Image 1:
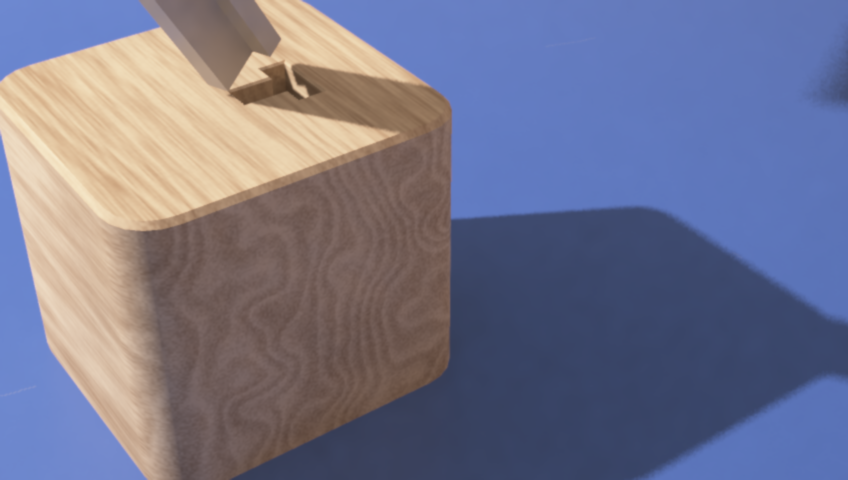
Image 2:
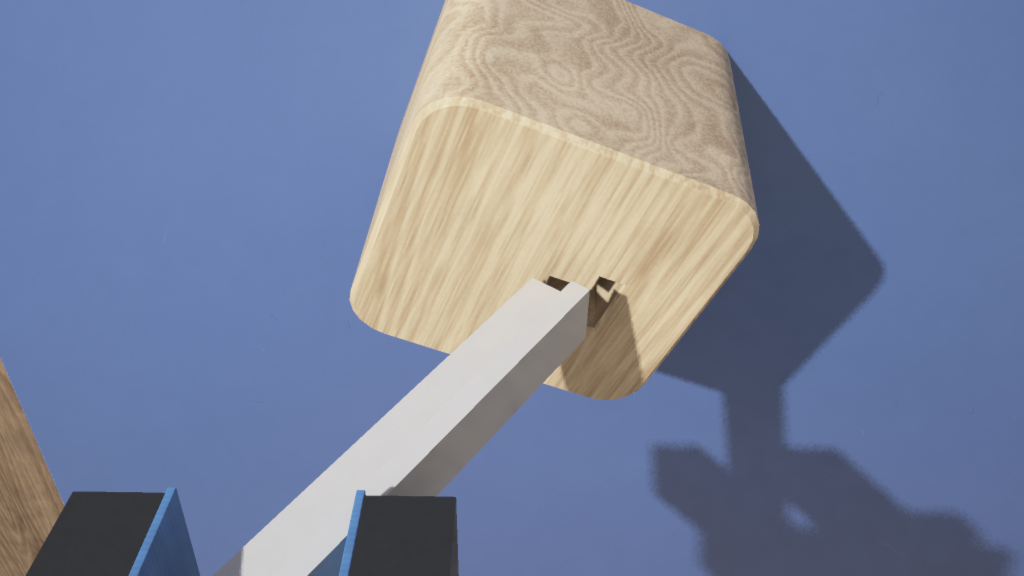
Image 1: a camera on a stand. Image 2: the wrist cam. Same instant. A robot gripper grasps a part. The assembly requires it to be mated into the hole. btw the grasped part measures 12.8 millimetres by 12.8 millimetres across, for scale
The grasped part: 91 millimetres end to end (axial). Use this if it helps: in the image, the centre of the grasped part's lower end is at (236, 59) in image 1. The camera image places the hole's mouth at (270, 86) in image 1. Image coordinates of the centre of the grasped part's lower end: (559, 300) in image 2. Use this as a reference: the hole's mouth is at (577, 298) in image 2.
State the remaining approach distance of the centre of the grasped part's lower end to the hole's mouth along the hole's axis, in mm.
5.7 mm

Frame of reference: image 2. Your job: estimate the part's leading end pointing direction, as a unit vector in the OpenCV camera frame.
[0.59, -0.55, 0.59]

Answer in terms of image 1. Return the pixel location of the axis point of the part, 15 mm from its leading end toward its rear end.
(198, 9)

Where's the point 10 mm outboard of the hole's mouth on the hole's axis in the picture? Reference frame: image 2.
(575, 334)

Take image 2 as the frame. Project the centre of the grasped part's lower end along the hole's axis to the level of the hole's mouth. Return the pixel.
(560, 280)

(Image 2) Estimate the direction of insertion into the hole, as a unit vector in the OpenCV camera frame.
[0.08, -0.69, 0.72]

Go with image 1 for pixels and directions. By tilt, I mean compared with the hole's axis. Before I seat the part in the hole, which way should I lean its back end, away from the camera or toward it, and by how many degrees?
Away from the camera, by 23.9 degrees.

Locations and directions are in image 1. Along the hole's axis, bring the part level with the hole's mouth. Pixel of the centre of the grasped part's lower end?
(238, 87)

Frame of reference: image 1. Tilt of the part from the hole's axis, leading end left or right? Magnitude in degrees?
right, 21.4°

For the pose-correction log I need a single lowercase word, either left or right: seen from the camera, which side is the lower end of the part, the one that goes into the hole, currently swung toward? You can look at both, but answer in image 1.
right

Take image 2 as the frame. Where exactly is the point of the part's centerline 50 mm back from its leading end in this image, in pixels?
(381, 475)

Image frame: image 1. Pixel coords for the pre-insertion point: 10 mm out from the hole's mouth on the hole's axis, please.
(266, 36)

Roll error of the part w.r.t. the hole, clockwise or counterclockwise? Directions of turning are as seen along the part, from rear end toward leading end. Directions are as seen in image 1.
counterclockwise

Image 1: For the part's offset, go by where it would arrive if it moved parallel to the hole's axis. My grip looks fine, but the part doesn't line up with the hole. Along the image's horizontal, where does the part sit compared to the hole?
To the left of it.

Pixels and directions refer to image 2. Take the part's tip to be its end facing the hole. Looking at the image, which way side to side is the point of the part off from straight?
Right

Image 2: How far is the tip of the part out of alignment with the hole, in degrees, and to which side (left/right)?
31.6 degrees, right
